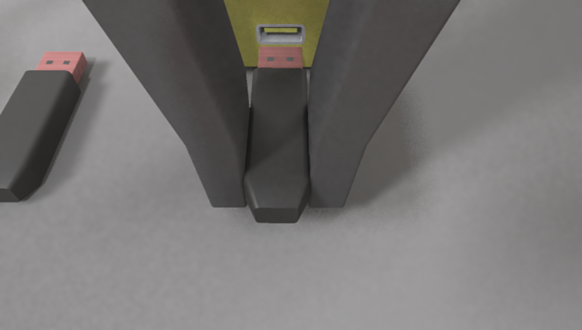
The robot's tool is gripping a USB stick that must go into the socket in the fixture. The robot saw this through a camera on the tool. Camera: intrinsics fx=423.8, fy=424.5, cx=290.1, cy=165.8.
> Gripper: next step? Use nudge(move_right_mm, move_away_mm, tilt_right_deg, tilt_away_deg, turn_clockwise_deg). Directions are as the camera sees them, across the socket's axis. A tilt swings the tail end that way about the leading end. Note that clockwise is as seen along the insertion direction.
nudge(-0.2, -0.3, 0, 0, 0)
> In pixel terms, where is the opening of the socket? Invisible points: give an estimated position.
[280, 34]
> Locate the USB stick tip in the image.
[280, 52]
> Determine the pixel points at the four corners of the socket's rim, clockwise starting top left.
[258, 26], [302, 26], [301, 41], [259, 41]
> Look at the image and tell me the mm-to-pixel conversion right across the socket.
3.4
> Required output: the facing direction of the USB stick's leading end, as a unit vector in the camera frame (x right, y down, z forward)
[0.00, -0.79, 0.61]
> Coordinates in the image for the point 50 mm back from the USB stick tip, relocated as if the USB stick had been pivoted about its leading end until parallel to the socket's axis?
[277, 200]
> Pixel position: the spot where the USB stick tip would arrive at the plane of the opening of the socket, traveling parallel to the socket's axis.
[281, 35]
